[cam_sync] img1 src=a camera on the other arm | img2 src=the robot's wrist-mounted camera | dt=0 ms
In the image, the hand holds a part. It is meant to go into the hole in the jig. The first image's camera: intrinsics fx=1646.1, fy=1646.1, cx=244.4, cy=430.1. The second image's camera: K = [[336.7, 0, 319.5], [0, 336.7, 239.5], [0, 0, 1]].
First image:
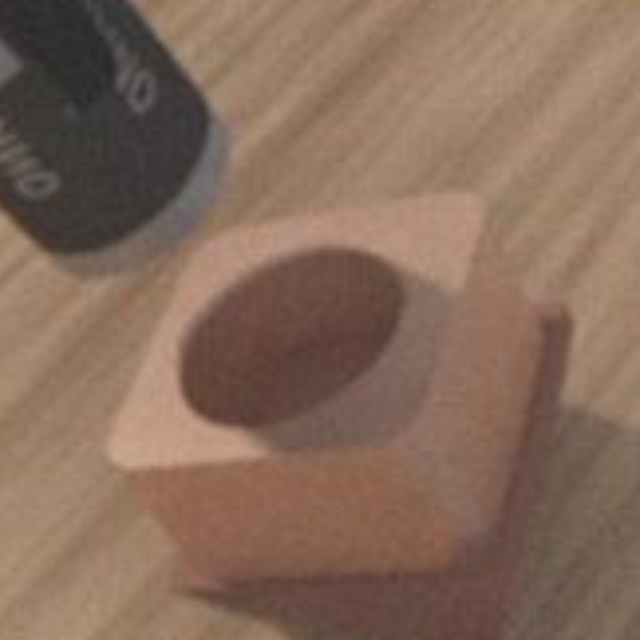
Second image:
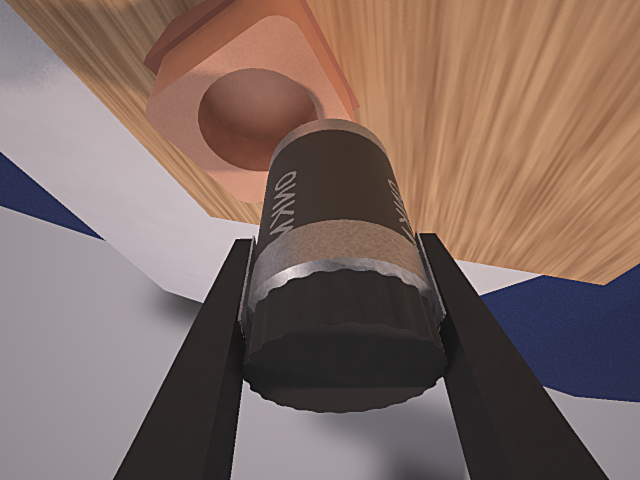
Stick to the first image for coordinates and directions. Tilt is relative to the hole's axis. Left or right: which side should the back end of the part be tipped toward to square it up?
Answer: Right
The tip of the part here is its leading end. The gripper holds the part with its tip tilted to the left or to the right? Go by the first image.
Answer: The tip is tilted to the right.
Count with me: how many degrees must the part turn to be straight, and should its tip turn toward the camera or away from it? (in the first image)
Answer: 8 degrees, toward the camera.
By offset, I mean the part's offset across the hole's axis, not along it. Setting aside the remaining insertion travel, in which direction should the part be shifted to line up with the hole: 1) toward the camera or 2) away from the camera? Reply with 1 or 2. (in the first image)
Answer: 1
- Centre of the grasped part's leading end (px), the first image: (139, 193)
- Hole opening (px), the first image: (288, 335)
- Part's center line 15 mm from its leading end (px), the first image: (98, 147)
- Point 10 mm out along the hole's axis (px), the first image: (267, 300)
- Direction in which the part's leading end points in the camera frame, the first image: [0.49, 0.51, 0.71]
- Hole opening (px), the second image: (259, 127)
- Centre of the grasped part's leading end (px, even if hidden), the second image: (329, 173)
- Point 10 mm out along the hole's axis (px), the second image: (260, 141)
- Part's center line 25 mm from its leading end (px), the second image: (332, 215)
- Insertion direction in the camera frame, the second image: [-0.11, -0.80, 0.59]
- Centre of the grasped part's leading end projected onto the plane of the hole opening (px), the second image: (320, 122)
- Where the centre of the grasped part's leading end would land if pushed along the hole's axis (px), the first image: (212, 306)
